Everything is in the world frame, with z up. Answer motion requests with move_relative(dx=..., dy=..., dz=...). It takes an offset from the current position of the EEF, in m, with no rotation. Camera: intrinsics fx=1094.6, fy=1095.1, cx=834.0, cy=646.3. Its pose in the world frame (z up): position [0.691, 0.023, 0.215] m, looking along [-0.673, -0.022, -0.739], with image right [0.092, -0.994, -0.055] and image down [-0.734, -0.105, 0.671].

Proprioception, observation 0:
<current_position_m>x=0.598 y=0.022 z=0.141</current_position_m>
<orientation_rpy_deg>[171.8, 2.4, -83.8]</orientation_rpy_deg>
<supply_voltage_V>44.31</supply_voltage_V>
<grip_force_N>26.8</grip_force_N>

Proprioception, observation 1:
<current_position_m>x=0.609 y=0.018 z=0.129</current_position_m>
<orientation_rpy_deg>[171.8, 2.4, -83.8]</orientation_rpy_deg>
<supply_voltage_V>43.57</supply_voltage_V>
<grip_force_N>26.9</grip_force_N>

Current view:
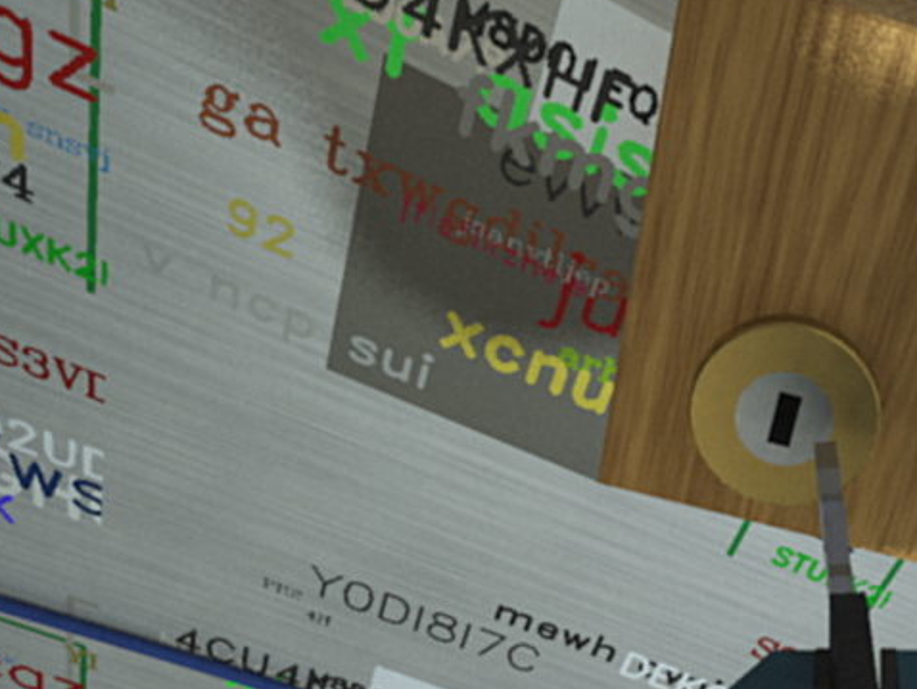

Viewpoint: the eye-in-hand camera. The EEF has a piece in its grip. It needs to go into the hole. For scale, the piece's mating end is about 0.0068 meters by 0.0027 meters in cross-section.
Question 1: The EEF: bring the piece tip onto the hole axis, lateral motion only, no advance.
move_relative(dx=0.000, dy=0.005, dz=0.000)
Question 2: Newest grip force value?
26.9 N
